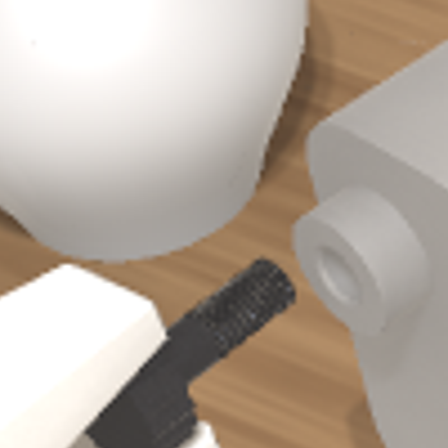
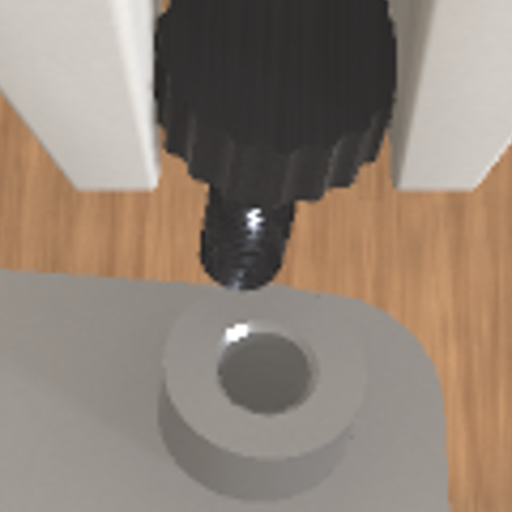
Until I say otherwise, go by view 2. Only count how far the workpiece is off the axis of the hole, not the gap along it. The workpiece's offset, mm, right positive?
-4.1 mm
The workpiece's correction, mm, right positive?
4.1 mm
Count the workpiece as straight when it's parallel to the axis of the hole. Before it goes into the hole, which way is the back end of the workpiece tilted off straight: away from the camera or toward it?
The back end is tilted 5° toward the camera.
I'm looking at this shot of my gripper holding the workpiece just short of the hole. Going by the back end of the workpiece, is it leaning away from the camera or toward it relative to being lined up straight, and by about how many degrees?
Toward the camera, 5°
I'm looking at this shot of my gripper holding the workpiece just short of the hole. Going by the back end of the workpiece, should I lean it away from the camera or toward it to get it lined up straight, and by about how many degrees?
Away from the camera, 5°
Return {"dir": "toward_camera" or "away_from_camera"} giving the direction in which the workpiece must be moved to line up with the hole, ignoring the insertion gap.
{"dir": "toward_camera"}
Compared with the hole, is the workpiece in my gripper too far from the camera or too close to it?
It's too far from the camera.
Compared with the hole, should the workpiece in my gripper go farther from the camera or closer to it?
It should go closer to the camera.
